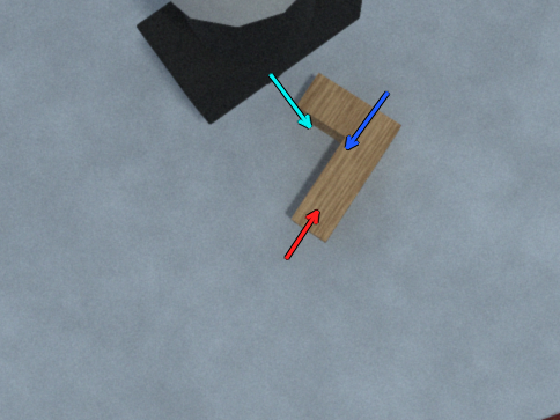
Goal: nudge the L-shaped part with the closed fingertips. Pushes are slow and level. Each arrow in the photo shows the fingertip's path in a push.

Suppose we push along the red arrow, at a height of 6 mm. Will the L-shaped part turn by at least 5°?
No.
